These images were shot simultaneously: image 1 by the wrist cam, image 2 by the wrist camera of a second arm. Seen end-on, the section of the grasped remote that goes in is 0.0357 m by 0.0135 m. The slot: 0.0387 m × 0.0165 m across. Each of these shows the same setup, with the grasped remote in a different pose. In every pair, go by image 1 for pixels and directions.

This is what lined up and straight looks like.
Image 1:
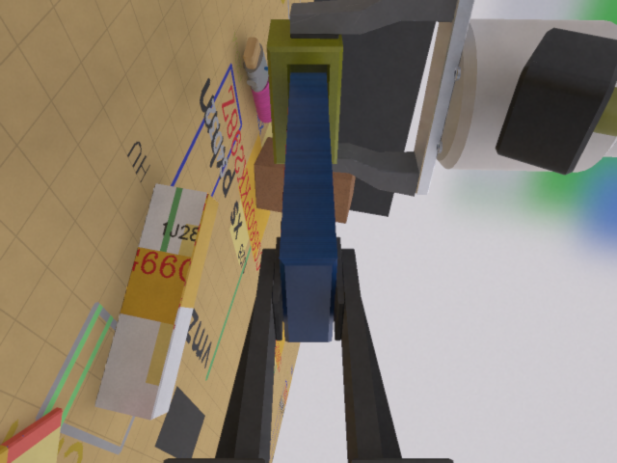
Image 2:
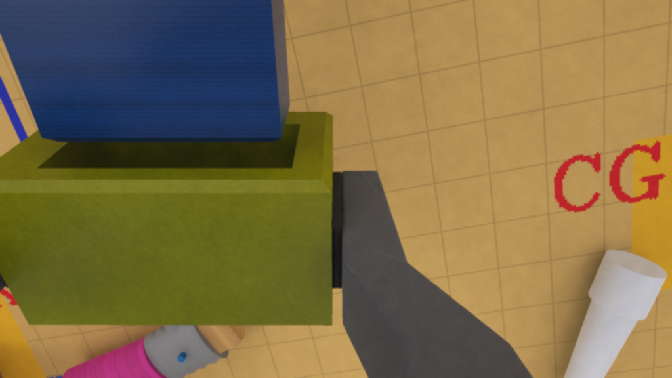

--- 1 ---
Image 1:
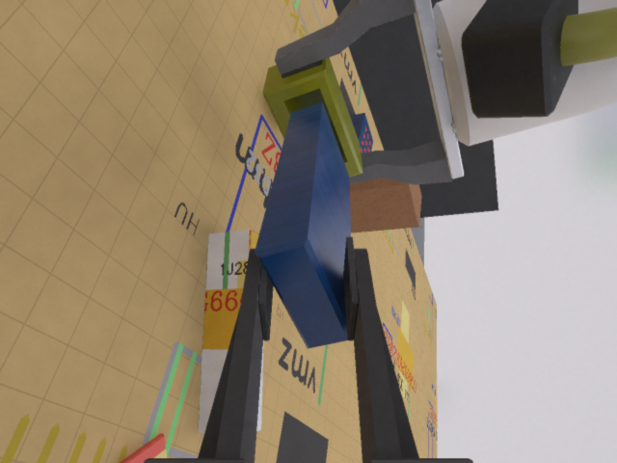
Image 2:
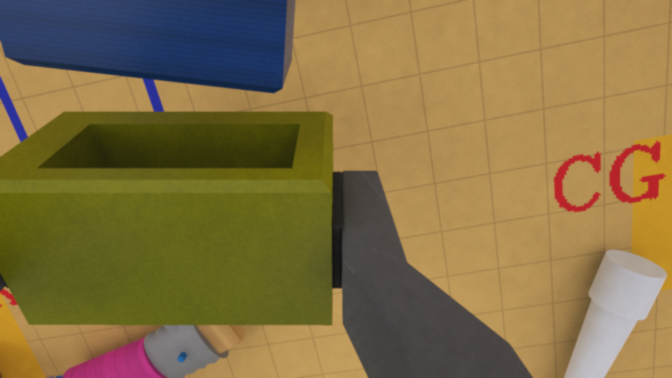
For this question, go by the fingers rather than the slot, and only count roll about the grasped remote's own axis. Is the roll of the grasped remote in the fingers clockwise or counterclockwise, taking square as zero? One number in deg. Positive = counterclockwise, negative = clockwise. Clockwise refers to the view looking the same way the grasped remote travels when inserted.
21
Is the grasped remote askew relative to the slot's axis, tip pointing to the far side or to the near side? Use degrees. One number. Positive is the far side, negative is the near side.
6
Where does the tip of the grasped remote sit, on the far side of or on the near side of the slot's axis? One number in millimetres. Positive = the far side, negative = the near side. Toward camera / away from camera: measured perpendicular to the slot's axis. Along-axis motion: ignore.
-1.8
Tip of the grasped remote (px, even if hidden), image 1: [321, 144]

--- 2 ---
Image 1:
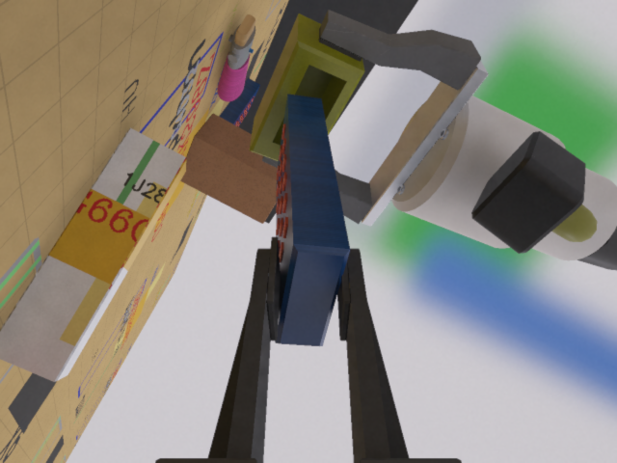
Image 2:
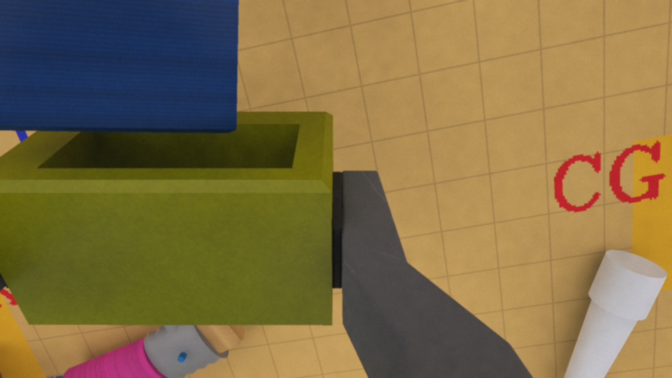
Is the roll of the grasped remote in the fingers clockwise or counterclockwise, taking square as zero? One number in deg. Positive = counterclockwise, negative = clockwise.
-9
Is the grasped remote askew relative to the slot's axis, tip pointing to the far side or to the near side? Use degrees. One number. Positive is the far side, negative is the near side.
7
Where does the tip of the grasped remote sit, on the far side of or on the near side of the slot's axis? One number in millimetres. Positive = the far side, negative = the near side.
8.1
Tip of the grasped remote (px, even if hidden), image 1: [297, 136]

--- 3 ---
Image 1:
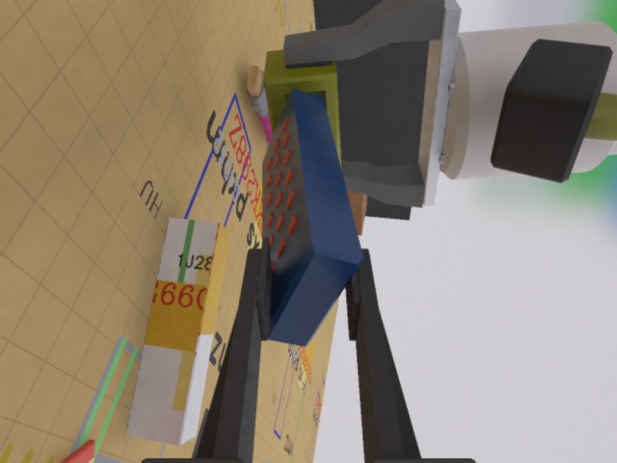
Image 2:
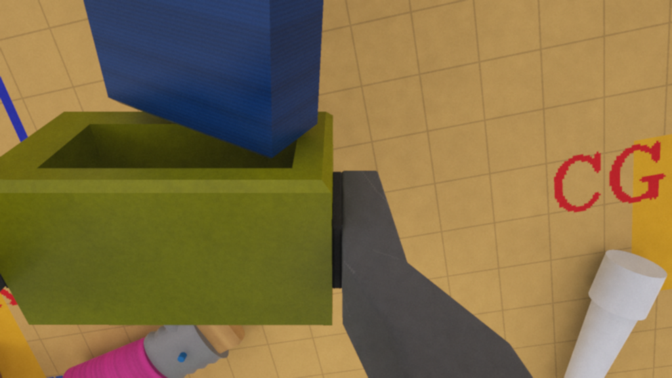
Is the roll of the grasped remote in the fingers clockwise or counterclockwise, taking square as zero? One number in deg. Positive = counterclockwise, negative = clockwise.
-22
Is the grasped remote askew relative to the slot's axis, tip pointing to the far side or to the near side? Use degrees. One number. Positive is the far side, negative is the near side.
5
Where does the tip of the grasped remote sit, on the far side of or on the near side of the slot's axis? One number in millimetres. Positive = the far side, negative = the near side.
-2.9
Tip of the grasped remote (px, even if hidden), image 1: [291, 130]

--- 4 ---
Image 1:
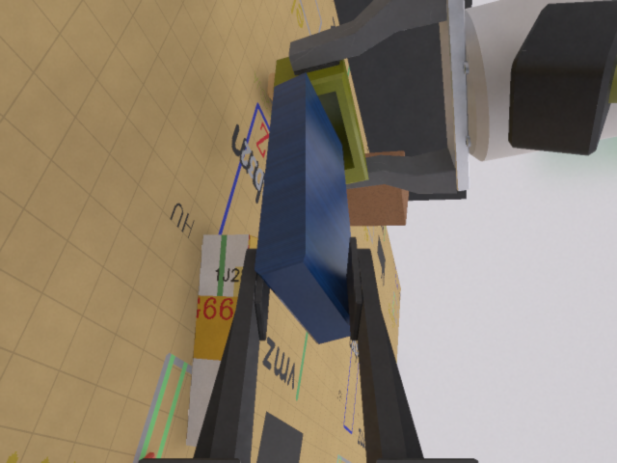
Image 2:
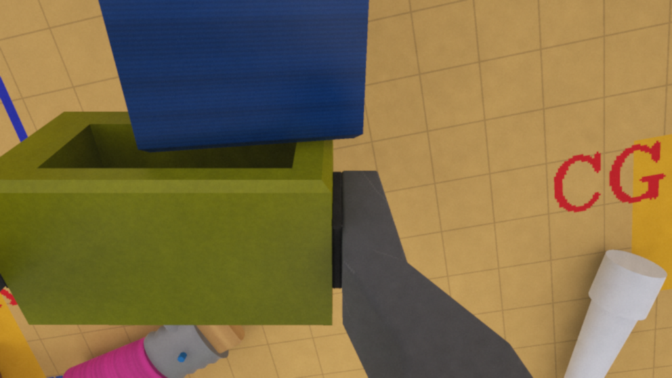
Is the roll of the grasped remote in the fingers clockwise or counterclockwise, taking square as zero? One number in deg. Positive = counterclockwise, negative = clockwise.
25
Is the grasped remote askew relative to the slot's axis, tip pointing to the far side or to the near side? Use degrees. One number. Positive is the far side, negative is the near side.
1
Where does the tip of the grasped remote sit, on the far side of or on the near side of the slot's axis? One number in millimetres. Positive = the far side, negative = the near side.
-10.4
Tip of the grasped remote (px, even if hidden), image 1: [309, 115]
